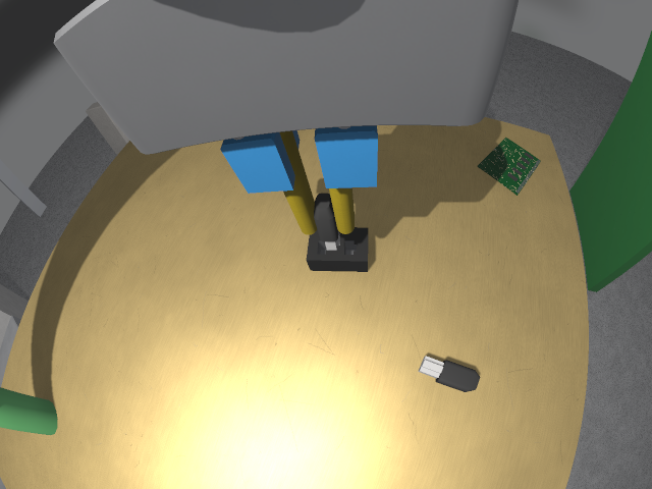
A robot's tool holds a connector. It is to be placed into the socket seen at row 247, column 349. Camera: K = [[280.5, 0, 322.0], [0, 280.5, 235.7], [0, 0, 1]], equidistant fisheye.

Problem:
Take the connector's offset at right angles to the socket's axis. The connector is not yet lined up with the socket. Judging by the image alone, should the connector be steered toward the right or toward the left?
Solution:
Toward the right

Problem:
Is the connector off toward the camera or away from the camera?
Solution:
toward the camera

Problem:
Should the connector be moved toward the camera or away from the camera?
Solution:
away from the camera
